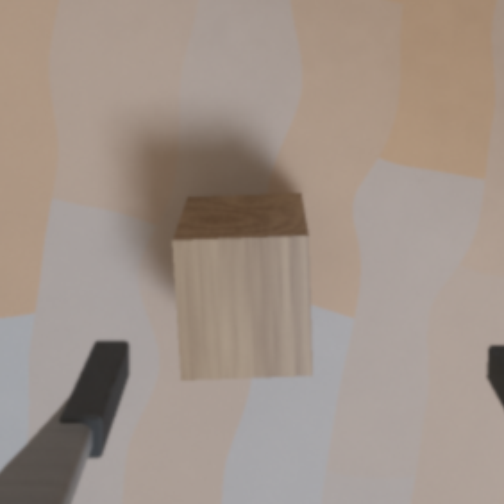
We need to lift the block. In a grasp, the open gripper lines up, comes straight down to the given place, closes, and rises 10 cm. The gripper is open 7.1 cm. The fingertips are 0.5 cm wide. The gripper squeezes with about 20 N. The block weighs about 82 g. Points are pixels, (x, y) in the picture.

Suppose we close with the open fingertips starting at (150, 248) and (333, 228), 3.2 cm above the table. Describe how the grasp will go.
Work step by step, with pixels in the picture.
Way in: clear.
The fingers overlap it by 1.9 cm from their tips.
Width at the pads: 4.8 cm
Once gripped, the pads press on it head-on.
Weight: about 82 g
Center of mass: (245, 279), 2.0 cm horizontally from the middle of where it's gripped
The pads can hold that.
Answer: It's held firmly, and lifts cleanly.
